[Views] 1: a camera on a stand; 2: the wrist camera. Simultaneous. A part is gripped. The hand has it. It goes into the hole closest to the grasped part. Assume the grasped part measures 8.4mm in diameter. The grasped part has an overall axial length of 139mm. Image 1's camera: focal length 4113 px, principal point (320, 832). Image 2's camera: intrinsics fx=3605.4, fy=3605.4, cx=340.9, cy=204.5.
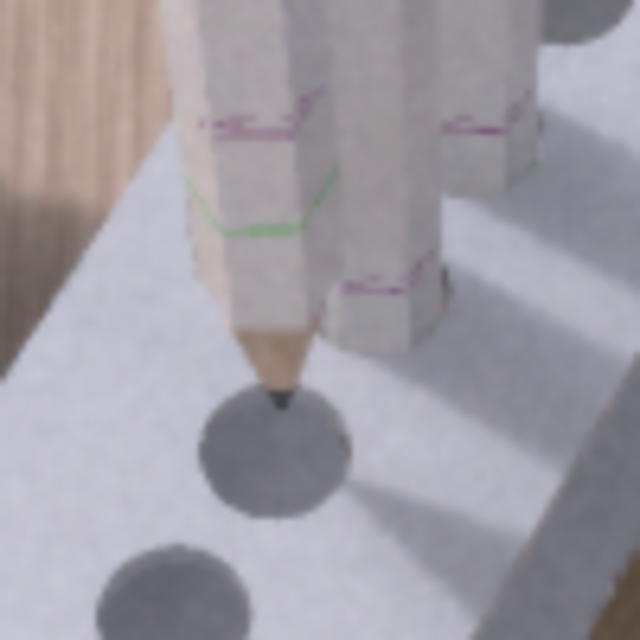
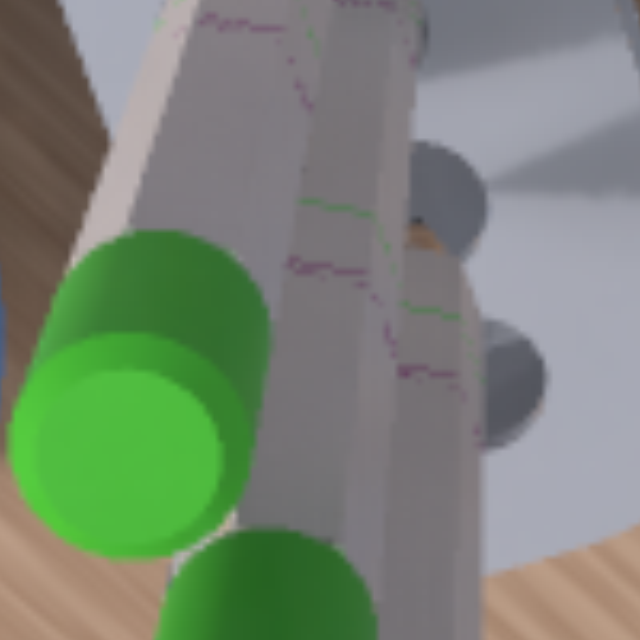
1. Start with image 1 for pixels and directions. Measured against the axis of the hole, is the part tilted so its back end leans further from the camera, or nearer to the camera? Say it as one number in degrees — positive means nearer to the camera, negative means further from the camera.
0
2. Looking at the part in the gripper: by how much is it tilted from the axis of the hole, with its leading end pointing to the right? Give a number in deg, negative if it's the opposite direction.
0
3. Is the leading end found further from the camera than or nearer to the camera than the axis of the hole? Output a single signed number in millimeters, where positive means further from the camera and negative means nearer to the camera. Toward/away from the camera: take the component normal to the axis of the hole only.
0.3
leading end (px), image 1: (282, 404)
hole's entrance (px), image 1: (275, 450)
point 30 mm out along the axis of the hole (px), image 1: (251, 203)
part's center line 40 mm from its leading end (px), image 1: (248, 45)
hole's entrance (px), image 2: (416, 210)
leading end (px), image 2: (417, 225)
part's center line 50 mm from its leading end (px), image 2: (401, 520)
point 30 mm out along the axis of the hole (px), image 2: (406, 364)
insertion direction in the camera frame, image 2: [0.04, -0.29, 0.96]
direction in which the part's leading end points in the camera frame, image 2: [0.04, -0.29, 0.96]
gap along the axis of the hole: 5.5 mm
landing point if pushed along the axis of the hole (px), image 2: (418, 200)
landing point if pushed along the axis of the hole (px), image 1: (286, 445)
